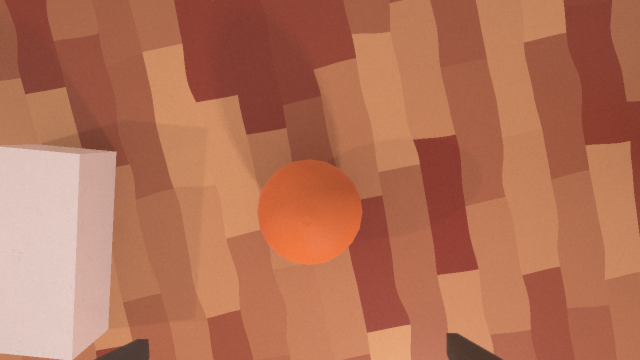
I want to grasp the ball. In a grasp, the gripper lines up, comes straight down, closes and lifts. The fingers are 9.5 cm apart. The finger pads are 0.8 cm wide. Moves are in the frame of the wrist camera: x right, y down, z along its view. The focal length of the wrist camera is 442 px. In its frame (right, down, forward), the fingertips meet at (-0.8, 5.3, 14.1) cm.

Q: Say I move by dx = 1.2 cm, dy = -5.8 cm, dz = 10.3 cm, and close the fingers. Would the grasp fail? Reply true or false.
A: true

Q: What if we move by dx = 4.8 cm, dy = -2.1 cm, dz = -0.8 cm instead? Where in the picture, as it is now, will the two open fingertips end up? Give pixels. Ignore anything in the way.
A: (298, 288) and (615, 281)

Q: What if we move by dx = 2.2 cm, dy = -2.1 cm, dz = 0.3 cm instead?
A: (218, 280) and (510, 273)

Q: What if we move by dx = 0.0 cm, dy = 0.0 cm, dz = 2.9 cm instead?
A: (177, 319) and (424, 314)

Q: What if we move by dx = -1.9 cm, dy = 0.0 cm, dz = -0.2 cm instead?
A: (86, 350) and (386, 345)
